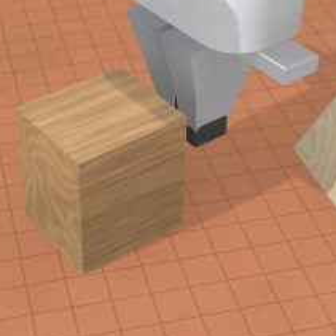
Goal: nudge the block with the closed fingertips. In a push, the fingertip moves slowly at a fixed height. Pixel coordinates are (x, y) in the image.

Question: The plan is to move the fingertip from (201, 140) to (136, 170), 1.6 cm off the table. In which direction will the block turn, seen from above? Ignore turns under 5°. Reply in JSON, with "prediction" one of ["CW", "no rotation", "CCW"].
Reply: {"prediction": "no rotation"}
